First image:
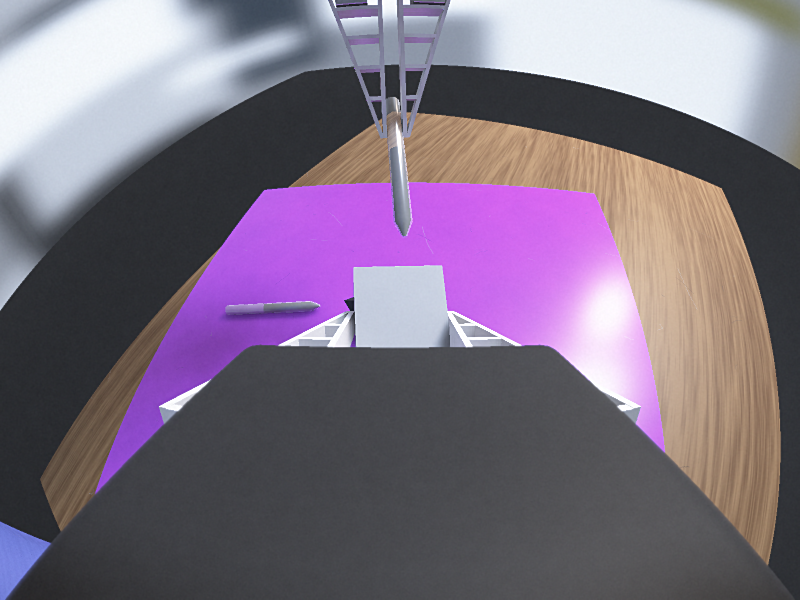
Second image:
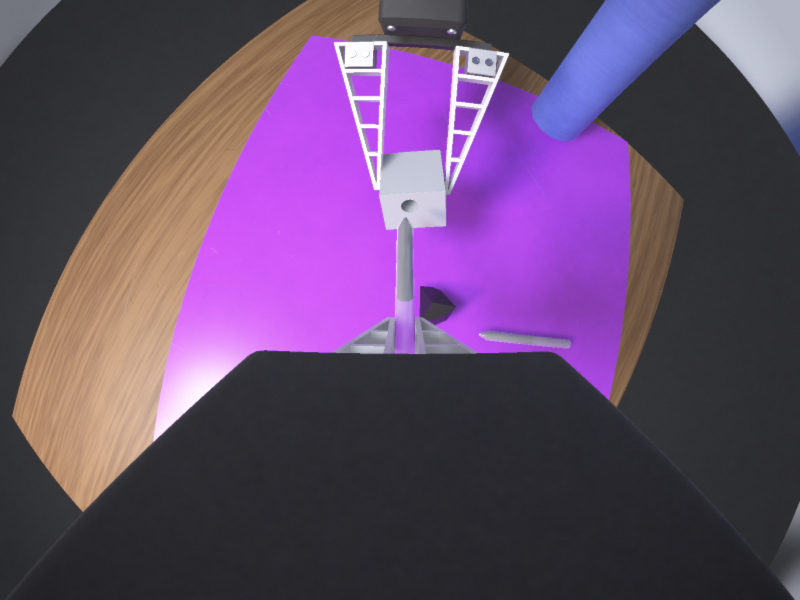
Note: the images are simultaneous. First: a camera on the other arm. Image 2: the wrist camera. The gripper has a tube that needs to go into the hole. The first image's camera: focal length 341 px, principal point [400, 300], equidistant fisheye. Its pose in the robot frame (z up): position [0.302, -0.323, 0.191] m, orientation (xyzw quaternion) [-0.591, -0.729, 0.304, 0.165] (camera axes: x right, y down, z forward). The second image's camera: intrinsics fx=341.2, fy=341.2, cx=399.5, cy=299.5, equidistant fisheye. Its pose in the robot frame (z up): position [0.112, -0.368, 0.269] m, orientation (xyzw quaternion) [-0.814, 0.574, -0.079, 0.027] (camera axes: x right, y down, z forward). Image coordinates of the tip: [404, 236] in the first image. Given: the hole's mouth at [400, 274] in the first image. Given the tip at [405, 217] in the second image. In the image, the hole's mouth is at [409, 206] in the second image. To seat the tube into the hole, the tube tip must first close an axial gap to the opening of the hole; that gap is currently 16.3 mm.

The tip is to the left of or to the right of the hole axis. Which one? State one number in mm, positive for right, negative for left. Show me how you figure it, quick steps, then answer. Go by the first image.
Tip at [404, 236], hole at [400, 274]
Gap along the axis ≈ 16.3 mm
Pushed straight in, it lands at [407, 269]
Its miss has a component of 7.0 px right
Scale that way ≈ 2.21 px/mm
Offset = 7.0 / 2.21 = 3.2 mm
=> +3.2
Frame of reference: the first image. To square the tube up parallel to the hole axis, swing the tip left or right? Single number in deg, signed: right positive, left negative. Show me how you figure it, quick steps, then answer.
Tip at [404, 236]
50 mm back along its center line: [396, 155]
If it were straight, that would be at [397, 155]
The difference has a component of 0.1 px left
At about 1.88 px/mm, that's 0.1 / 1.88 = 0.1 mm
Its tail end leans asin(0.1 / 50) = 0° that way
=> 0
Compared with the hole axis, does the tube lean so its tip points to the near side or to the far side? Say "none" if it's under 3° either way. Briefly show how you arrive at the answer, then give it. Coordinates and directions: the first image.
Tip at [404, 236]
50 mm back along its center line: [396, 155]
If it were straight, that would be at [397, 155]
The difference has a component of 0.0 px to the near side
At about 1.2 px/mm, that's 0.0 / 1.2 = 0.0 mm
Its tail end leans asin(0.0 / 50) = 0° that way
=> none
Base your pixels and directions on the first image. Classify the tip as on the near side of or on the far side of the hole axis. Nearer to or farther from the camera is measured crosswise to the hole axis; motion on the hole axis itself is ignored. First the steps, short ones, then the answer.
The first image: tip at [404, 236], hole at [400, 274]
The second image: tip at [405, 217], hole at [409, 206]
Let g be the gap along the axis, d the offset away from the first image's camera, and s the offset to the right in the first image
s ≈ 3.2 mm
In the first image it looks 17.4 mm out along the axis: 0.94 g - 0.35 d = 17.4
In the second image it looks 6.5 mm out along the axis: 0.68 g + 0.73 d - 0.06 s = 6.5
Solving: g = 16.3 mm, d = -6.0 mm
=> Near side
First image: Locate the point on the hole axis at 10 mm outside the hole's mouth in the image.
[399, 254]
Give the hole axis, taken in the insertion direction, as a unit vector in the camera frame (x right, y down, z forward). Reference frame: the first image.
[0.07, 0.96, -0.28]
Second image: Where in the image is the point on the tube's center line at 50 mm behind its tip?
[405, 292]
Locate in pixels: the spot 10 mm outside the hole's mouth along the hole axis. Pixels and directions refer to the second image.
[409, 217]
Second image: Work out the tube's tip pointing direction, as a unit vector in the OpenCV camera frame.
[0.01, -0.85, 0.53]
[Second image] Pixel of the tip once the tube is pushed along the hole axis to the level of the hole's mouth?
[405, 198]
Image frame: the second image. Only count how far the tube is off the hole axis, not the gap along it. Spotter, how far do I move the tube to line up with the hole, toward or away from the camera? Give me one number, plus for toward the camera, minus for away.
-6.2 mm
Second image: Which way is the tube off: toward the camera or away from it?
Toward the camera, 6.2 mm.
